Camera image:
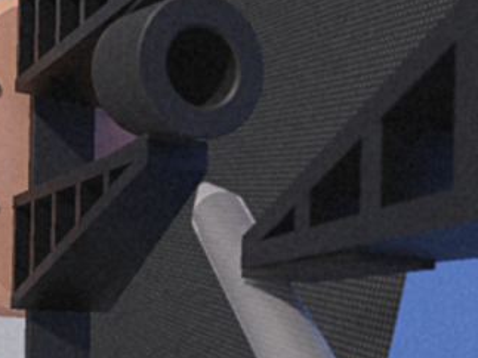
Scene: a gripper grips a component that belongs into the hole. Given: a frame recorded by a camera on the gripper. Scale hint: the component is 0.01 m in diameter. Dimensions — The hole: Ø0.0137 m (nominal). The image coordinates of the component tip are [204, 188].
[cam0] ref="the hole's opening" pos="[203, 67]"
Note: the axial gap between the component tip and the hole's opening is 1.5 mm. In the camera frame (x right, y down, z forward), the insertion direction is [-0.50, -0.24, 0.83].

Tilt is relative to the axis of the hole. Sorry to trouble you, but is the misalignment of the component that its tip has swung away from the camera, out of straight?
Yes

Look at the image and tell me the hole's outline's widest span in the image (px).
81

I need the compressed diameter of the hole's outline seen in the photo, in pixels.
68

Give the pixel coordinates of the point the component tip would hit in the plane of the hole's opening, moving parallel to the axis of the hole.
[201, 188]

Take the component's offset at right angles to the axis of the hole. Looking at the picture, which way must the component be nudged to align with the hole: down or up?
Up

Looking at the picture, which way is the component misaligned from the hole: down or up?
Down

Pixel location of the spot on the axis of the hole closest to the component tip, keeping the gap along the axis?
[207, 66]

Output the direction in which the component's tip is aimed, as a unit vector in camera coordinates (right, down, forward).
[-0.36, -0.67, 0.65]
